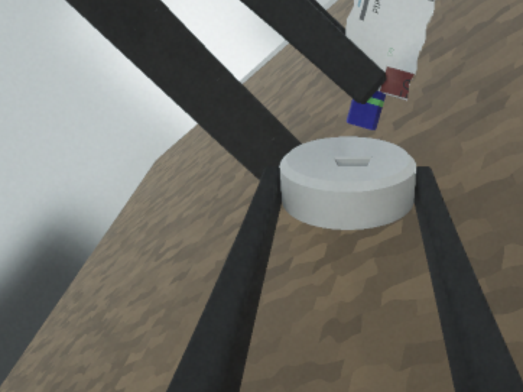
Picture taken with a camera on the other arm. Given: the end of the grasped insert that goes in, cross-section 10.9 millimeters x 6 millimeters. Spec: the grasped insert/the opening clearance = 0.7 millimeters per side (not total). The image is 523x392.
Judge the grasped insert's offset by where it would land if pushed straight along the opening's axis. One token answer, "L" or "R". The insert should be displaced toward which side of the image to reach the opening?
L
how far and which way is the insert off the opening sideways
2.3 mm right
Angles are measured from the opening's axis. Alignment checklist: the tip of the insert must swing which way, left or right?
right
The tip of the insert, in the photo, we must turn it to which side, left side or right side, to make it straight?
right
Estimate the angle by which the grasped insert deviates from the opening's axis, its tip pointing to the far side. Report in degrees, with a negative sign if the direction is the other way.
-16
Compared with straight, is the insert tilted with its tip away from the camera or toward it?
It's tilted with its tip toward the camera.
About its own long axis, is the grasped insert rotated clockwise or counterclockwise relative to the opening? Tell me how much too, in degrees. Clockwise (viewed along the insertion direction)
Clockwise, 8°
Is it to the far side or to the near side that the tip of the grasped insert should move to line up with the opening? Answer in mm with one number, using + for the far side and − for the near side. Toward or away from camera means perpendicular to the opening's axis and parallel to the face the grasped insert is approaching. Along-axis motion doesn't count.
-2.3
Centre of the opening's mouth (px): (353, 161)
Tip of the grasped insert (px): (360, 126)
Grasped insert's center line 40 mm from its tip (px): (392, 10)
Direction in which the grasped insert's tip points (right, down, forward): [-0.27, 0.95, 0.13]
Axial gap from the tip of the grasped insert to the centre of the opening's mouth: 12.0 mm
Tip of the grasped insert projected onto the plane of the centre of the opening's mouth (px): (359, 159)
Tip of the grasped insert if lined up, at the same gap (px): (353, 128)
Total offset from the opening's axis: 3.2 mm
